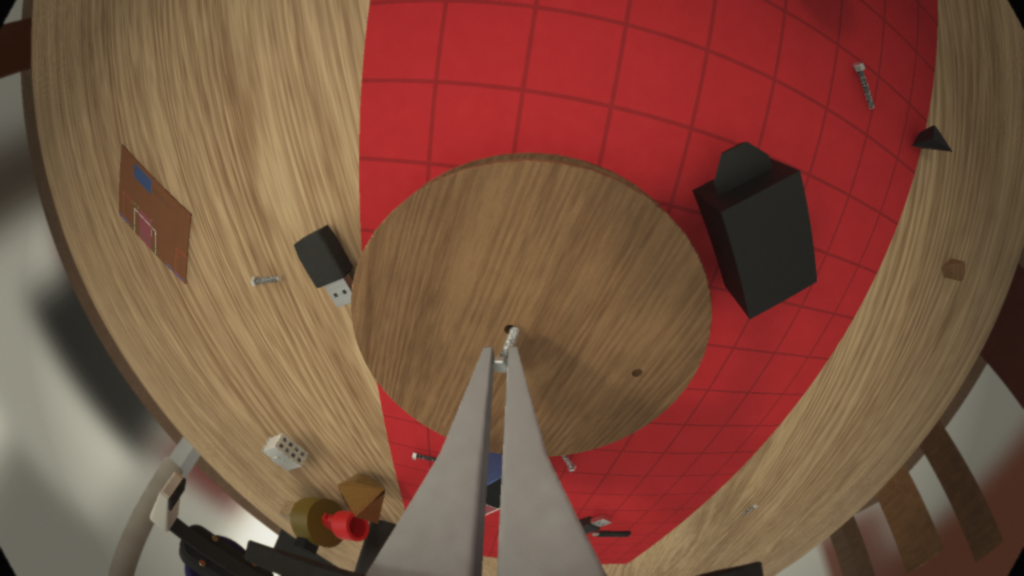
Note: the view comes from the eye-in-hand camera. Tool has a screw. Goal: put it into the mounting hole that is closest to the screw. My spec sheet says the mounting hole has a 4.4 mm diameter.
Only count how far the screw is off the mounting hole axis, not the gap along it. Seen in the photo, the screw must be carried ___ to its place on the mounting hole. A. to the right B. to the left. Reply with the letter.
B

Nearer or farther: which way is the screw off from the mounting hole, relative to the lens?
Nearer

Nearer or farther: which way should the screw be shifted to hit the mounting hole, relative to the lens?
Farther

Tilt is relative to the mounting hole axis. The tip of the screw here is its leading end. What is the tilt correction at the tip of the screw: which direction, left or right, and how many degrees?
Left, 9°

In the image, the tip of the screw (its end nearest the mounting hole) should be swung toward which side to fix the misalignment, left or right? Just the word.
left
